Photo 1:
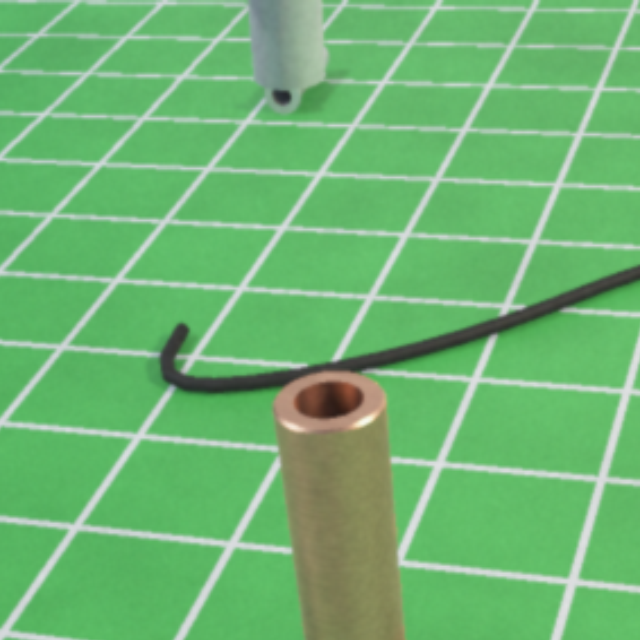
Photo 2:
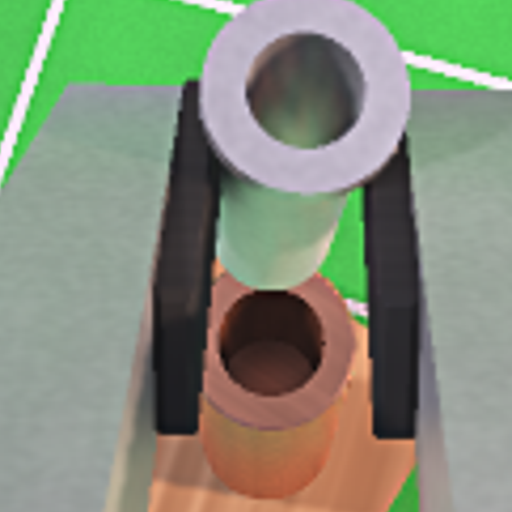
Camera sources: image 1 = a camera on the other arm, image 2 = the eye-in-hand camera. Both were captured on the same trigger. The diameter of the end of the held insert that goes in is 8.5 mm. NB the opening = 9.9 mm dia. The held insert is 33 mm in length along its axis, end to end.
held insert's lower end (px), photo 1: (289, 76)
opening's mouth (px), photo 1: (328, 399)
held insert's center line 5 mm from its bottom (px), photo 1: (286, 33)
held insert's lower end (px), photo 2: (270, 230)
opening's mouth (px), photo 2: (271, 341)
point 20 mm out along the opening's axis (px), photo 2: (273, 297)
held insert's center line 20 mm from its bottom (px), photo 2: (289, 154)
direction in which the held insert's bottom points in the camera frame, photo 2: [-0.05, 0.38, 0.93]
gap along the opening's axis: 45 mm
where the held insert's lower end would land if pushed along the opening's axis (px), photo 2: (266, 345)
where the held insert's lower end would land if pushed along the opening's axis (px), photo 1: (325, 401)
